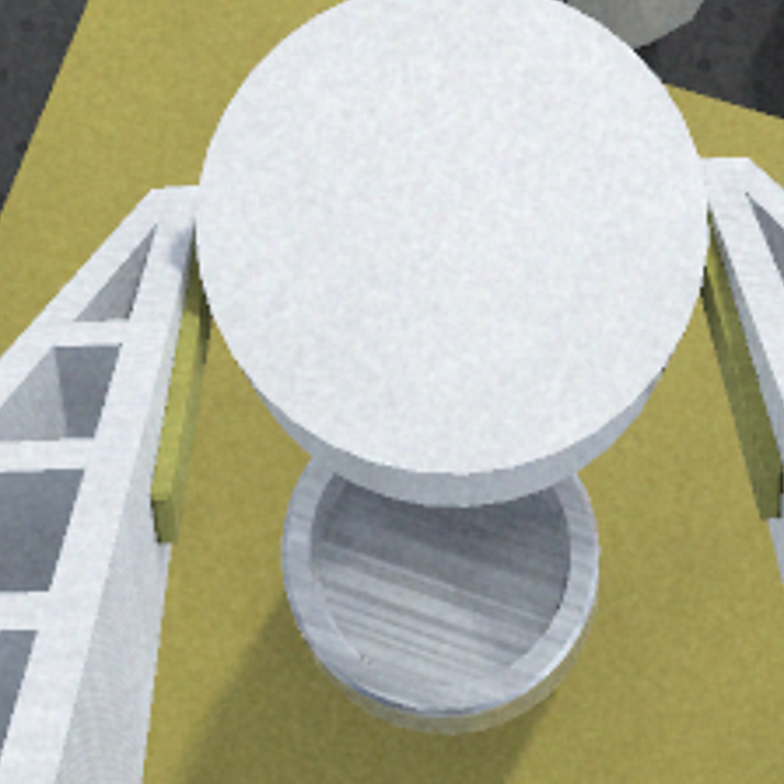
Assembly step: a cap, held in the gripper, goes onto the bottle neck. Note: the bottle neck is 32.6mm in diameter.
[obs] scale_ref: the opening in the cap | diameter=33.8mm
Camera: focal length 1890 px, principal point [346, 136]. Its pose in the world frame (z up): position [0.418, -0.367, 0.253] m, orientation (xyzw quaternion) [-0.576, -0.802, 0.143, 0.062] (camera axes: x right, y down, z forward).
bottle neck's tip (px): [439, 549]
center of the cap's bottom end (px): [453, 280]
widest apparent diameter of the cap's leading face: 448 px
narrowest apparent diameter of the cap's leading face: 435 px
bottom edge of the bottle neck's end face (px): [441, 709]
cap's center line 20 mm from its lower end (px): [449, 217]
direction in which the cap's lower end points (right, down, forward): [0.07, 0.30, 0.95]
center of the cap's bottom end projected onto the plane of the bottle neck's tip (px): [457, 373]
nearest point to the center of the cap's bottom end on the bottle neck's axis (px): [429, 500]
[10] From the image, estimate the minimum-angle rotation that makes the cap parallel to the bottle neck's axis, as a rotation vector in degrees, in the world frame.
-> [0, 0, 0]
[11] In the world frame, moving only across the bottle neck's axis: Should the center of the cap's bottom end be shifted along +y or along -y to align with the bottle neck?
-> +y
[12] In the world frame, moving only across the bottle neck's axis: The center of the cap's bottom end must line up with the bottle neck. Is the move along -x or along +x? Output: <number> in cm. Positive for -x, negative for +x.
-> -1.78
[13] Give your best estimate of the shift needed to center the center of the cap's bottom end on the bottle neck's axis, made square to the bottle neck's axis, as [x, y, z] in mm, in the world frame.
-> [17.8, 3.9, 0.0]
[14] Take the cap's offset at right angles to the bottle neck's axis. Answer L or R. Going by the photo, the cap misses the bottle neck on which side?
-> R
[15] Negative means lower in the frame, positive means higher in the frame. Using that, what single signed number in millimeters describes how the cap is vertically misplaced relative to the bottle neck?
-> +18.1 mm
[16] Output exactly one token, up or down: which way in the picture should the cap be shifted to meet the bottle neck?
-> down
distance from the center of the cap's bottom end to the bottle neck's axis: 1.82 cm
